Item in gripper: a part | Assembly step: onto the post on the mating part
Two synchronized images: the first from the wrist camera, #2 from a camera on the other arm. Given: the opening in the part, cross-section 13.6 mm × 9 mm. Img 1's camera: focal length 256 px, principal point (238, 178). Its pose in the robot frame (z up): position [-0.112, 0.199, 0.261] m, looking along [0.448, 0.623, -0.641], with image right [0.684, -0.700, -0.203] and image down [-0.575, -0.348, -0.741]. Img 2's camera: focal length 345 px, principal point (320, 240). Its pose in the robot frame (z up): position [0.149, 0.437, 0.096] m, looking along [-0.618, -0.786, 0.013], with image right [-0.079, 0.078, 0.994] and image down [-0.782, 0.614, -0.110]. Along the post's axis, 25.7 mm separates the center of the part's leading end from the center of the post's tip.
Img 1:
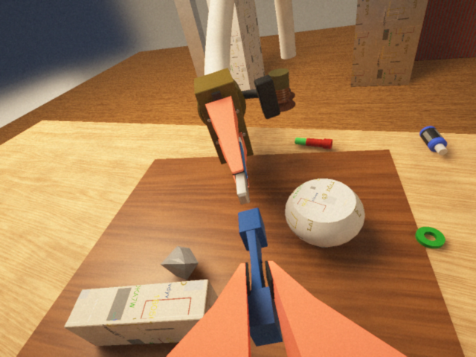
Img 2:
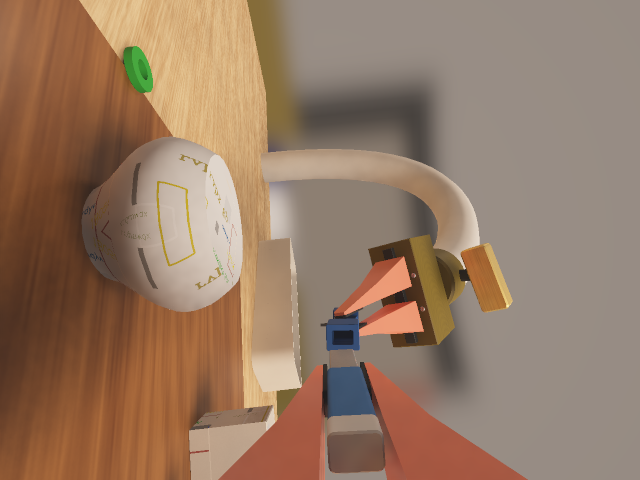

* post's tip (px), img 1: (243, 200)
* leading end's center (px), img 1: (251, 219)
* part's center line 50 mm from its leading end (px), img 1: (258, 275)
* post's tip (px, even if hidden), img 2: (341, 356)
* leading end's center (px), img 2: (342, 337)
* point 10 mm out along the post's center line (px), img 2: (340, 351)
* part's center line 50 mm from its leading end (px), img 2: (345, 323)
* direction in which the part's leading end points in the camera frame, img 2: [-0.10, -0.06, -0.99]
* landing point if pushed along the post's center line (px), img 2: (344, 348)
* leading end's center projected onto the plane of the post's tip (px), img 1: (248, 197)
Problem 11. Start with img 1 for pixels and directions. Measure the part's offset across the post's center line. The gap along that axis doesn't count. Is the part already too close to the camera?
Yes
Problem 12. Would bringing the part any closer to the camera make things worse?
Yes
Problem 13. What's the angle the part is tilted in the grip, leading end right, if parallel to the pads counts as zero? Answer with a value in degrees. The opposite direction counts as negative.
0
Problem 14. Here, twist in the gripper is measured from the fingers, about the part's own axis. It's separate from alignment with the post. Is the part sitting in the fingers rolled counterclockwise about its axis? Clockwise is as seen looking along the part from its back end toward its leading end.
yes
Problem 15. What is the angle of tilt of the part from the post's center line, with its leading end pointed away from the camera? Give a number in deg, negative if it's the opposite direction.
5
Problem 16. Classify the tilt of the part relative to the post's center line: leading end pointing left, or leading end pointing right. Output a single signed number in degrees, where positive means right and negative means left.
1
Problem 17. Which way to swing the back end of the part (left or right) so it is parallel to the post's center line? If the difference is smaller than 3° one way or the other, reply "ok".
ok
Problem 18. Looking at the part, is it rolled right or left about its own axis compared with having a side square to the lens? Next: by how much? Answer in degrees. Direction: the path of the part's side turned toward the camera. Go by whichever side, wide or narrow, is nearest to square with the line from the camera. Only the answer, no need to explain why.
left, 10°
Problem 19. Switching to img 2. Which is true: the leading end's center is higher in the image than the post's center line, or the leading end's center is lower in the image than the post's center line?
higher
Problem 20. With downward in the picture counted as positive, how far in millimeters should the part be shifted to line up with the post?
+4.7 mm
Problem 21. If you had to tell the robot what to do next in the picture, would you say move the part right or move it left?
I'd say move it left.
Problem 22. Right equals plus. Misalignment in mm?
1.8 mm
